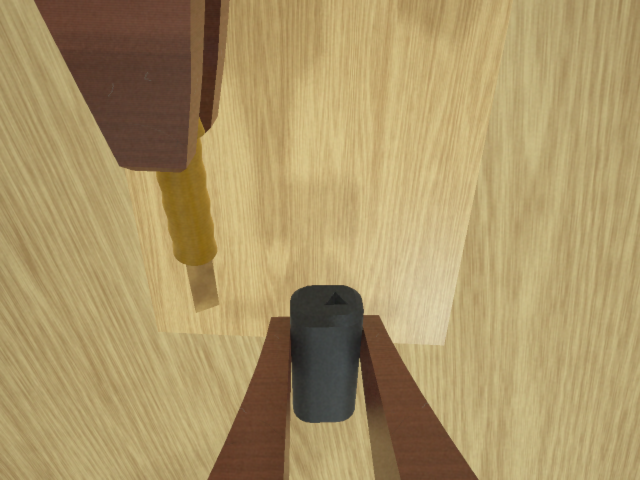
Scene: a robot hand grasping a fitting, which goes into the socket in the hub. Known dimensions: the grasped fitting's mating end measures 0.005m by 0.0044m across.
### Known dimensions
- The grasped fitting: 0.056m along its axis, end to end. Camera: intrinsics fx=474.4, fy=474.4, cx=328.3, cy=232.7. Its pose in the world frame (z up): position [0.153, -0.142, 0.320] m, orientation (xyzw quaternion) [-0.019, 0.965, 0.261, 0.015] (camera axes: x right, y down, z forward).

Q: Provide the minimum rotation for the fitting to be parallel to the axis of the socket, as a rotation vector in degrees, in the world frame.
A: [2, 0, 0]
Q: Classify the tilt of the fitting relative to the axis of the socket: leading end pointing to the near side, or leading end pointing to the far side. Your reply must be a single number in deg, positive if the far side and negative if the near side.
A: +2
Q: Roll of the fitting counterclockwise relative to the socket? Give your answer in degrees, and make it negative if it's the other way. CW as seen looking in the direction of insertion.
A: +26
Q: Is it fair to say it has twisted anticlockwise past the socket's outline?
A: Yes
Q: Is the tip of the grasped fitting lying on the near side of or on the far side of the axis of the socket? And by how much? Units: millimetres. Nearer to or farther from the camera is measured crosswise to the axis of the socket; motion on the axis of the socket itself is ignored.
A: 10.3 mm to the near side
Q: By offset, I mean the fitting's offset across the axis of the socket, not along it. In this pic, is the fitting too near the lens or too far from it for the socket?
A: Too near
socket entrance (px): [336, 299]
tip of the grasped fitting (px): [205, 304]
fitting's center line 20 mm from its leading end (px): [191, 227]
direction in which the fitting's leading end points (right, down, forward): [-0.03, 0.80, 0.60]
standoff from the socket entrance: 11.0 mm
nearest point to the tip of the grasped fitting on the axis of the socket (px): [337, 265]
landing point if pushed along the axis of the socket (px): [211, 340]
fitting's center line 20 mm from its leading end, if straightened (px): [192, 225]
